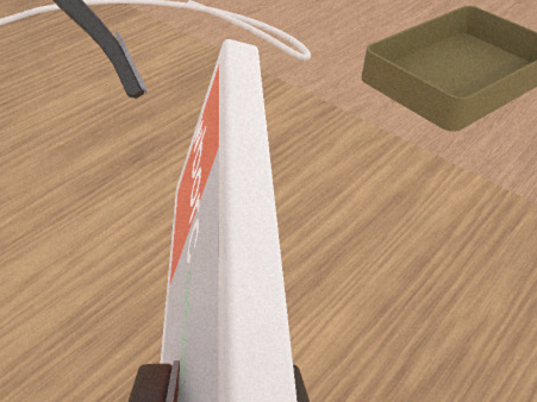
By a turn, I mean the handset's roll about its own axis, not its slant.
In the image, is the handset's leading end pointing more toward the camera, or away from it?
away
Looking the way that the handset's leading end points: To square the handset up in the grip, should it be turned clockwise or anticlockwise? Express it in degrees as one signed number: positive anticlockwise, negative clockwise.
16
